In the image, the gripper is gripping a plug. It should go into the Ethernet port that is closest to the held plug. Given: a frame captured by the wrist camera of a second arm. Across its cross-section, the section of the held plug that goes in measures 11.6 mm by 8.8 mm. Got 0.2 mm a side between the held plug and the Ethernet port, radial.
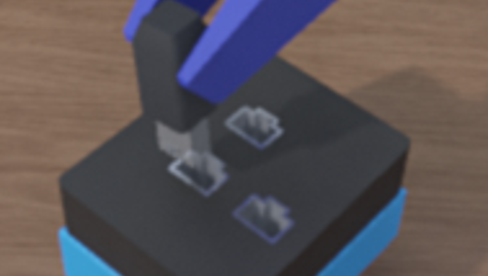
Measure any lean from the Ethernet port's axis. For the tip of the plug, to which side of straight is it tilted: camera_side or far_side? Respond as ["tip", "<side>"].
["tip", "camera_side"]
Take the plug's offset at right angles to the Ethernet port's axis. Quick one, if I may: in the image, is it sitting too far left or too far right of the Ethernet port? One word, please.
left
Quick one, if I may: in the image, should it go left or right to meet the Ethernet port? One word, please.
right
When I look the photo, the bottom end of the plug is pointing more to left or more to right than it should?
right
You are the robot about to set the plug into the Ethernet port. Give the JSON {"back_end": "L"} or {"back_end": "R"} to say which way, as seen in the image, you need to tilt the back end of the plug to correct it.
{"back_end": "R"}
